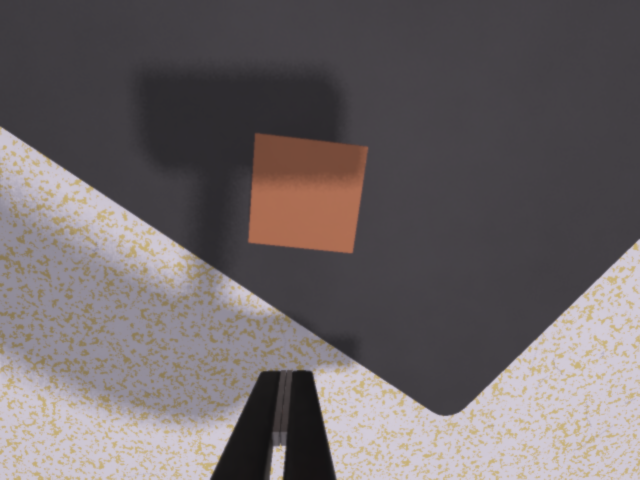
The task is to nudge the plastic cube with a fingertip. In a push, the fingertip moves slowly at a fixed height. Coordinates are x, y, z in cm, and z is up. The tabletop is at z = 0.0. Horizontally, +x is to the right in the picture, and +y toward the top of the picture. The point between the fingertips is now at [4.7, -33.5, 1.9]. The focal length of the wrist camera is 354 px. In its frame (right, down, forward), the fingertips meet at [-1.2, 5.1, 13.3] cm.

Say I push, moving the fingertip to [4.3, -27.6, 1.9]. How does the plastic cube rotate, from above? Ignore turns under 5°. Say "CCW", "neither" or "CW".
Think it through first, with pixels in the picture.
The push goes from [286, 375] to [267, 223].
In the picture, it goes mostly up.
The center of mass is at [307, 188].
The push's line passes left of the center of mass.
Pushing up, left of the center of mass, turns it clockwise.
Answer: CW
